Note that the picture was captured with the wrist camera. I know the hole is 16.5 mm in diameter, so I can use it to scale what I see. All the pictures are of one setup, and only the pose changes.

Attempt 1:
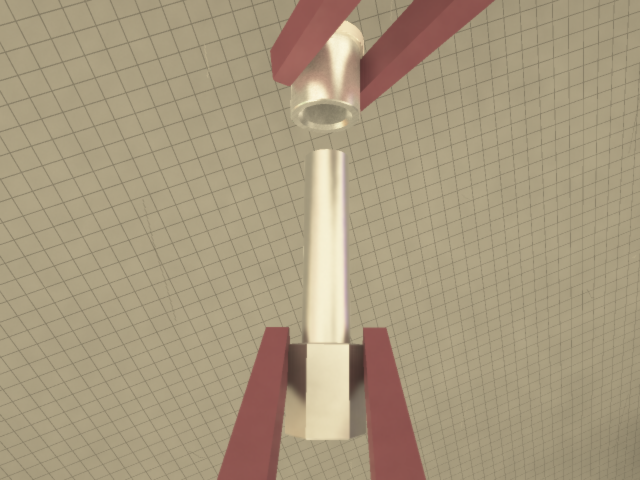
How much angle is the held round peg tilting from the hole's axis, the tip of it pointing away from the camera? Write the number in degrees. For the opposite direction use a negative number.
+2

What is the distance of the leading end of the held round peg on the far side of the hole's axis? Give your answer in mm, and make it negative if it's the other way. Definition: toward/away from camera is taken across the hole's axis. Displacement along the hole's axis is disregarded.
+1.8

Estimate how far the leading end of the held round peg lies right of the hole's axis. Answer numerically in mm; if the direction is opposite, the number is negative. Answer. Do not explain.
+0.8

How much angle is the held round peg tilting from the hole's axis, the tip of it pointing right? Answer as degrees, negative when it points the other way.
0

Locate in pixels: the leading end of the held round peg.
(326, 159)

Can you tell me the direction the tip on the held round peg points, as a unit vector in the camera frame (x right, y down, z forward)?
[0.01, -0.96, 0.26]

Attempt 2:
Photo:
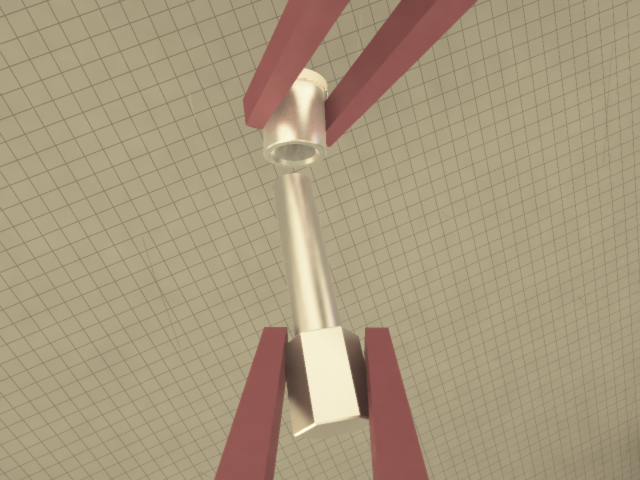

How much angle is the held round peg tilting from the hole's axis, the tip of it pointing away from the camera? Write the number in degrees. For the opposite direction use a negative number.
+17

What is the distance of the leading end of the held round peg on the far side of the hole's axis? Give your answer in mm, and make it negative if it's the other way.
+1.0

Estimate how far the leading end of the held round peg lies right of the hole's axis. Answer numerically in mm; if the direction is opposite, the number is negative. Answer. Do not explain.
-1.5

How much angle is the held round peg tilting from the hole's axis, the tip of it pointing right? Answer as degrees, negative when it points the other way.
-7

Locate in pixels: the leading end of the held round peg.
(292, 186)

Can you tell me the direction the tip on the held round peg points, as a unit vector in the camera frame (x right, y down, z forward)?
[-0.17, -0.83, 0.53]

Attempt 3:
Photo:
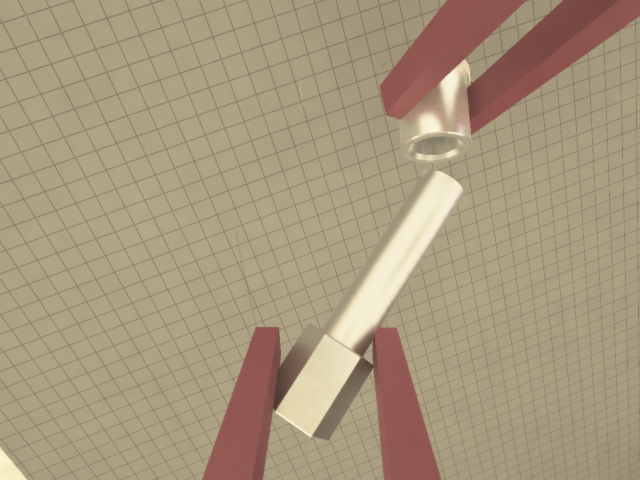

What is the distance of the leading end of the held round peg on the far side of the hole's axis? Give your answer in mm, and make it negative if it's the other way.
-5.3

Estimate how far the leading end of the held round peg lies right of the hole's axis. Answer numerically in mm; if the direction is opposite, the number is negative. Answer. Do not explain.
+1.8

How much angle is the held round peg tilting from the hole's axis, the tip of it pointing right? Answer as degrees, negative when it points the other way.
+32

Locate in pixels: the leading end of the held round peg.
(442, 183)

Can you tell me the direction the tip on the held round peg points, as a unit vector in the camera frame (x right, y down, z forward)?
[0.55, -0.82, 0.18]

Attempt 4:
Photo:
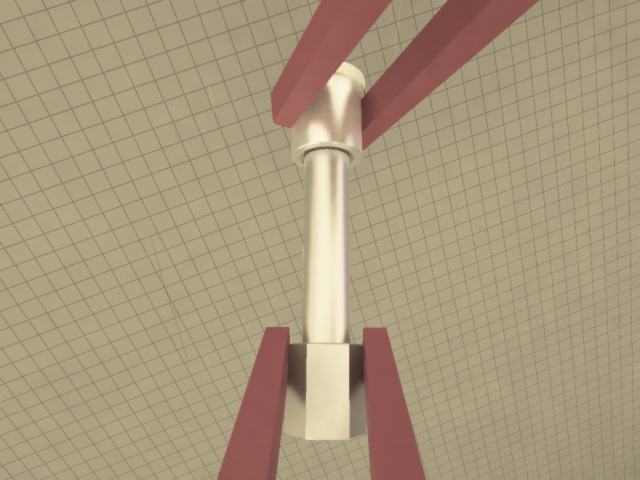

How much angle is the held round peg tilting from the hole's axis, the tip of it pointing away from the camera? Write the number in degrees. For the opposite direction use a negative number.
0

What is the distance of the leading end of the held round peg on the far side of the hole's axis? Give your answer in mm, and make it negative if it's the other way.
+0.1

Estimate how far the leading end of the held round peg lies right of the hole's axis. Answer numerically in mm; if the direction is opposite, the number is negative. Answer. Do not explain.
0.0

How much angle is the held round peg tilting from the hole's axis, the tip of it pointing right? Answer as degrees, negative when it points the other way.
0

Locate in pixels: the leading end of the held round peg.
(326, 159)

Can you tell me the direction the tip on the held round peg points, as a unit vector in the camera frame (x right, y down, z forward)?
[0.01, -0.96, 0.26]

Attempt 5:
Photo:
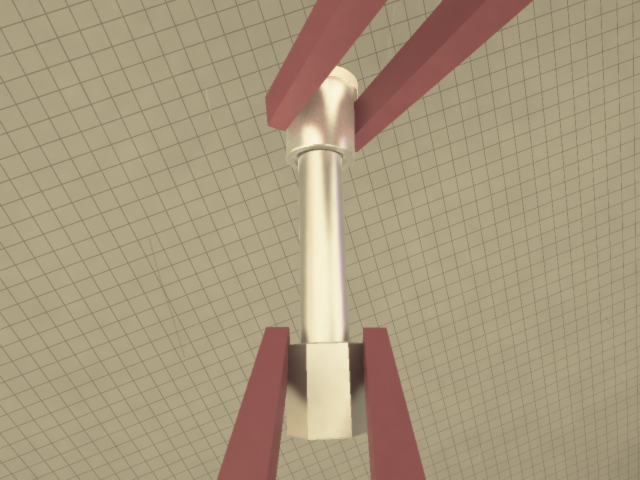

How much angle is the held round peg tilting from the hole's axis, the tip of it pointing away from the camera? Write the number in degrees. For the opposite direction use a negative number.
+1

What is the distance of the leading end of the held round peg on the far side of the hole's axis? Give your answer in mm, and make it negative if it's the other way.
-2.3

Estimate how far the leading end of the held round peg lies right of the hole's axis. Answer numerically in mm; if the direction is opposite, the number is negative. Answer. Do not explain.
-0.1

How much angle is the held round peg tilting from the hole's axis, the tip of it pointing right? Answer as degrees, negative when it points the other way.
-2

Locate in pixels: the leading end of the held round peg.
(320, 160)

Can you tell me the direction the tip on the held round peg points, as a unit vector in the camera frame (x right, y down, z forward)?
[-0.03, -0.96, 0.28]

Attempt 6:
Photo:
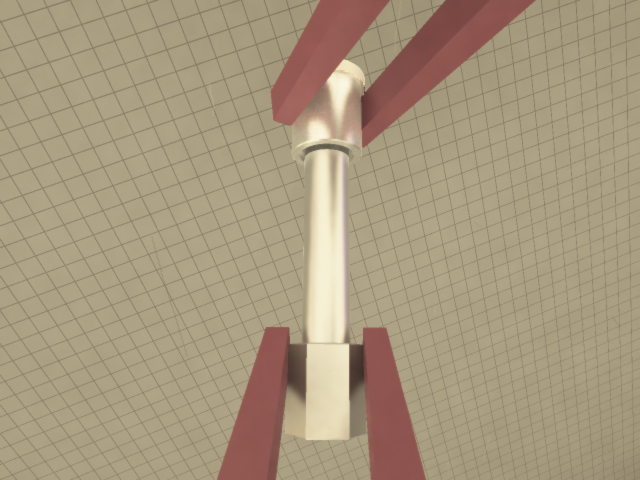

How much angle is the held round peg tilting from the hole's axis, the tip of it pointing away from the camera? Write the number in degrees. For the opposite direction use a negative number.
0

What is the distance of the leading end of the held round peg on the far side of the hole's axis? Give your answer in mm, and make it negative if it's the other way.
0.0

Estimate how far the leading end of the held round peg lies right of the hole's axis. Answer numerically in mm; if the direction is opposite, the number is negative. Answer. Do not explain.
0.0

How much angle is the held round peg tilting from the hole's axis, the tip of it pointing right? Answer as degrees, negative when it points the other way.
0

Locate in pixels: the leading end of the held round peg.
(326, 159)

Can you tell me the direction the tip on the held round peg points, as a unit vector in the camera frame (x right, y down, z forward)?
[0.01, -0.96, 0.26]
